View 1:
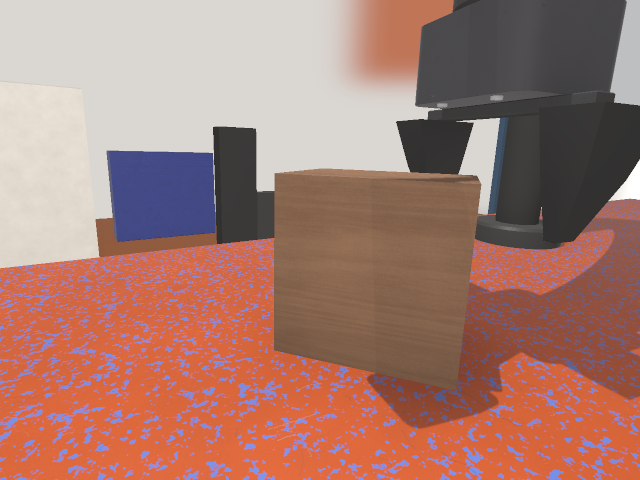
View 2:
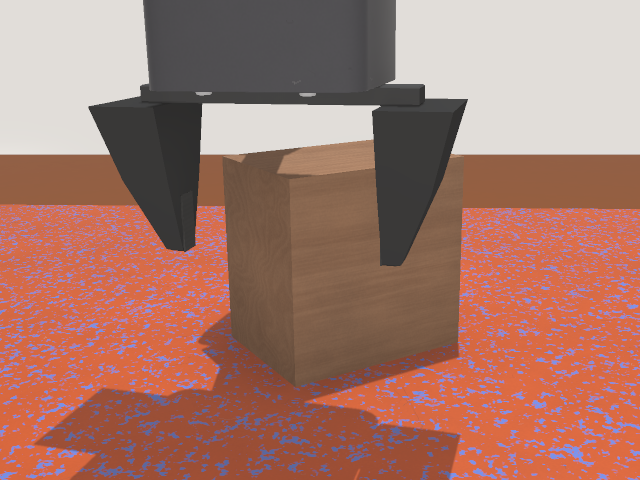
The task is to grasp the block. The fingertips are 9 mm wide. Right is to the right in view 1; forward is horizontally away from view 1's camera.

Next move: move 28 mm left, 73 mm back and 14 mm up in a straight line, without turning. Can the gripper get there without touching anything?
No.
